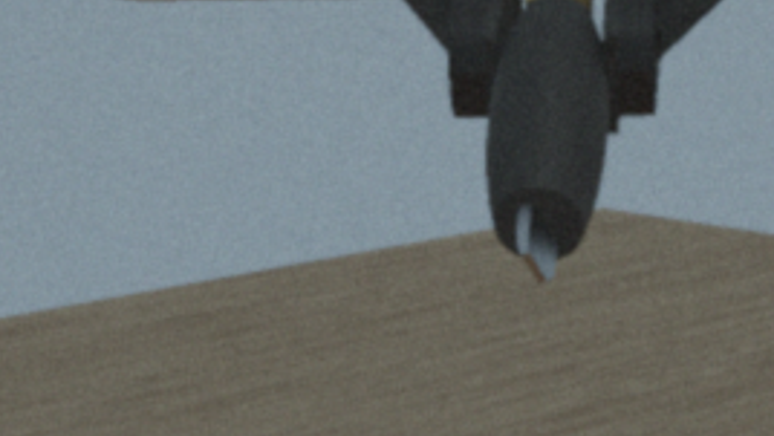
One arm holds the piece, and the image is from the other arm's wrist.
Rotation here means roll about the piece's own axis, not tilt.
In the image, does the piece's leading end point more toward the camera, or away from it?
Toward
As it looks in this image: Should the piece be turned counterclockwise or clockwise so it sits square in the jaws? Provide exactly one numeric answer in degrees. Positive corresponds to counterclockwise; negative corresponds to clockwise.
-24
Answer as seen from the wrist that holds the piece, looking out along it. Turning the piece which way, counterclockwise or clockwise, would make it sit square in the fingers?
Counterclockwise
